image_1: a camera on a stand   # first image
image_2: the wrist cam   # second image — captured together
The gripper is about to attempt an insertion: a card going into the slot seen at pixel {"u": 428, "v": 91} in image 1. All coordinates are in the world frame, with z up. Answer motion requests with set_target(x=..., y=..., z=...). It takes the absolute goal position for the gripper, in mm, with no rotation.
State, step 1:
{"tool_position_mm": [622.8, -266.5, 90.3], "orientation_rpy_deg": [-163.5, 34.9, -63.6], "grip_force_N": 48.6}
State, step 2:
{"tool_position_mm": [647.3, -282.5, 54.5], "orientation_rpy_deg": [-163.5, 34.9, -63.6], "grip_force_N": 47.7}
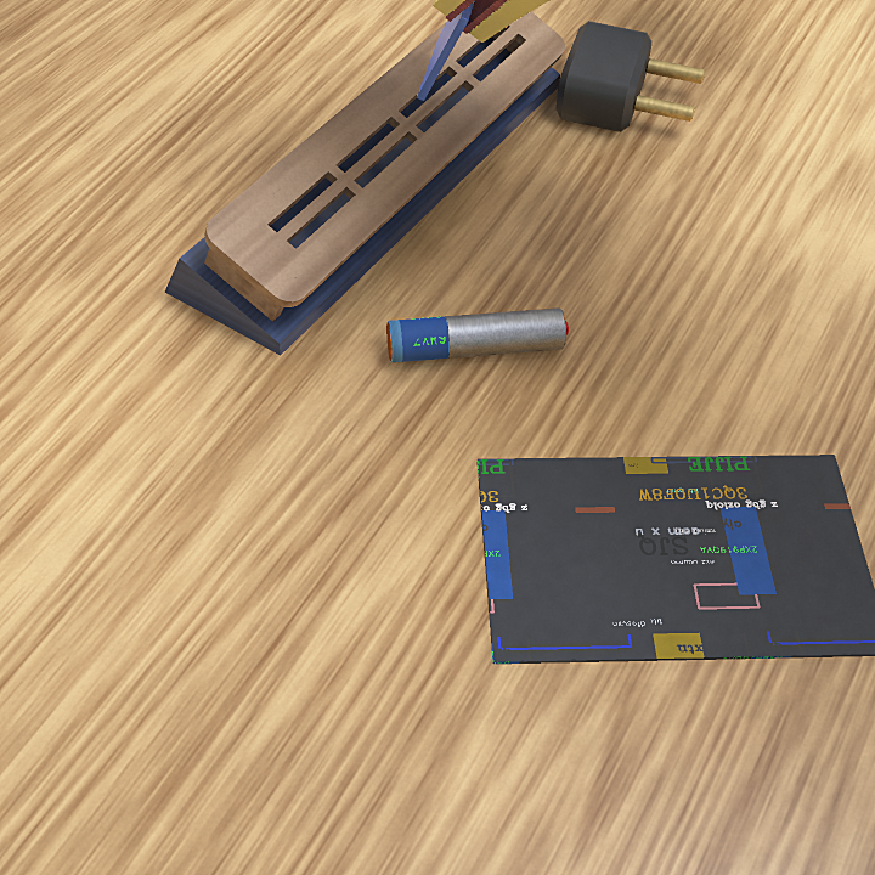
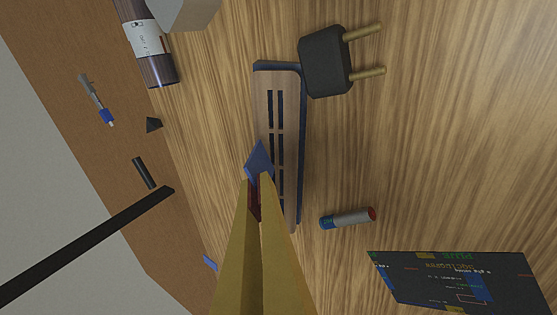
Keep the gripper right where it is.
set_target(x=647.3, y=-282.5, z=54.5)
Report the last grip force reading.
47.7 N
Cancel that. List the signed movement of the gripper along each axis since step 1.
[24.5, -16.0, -35.8]
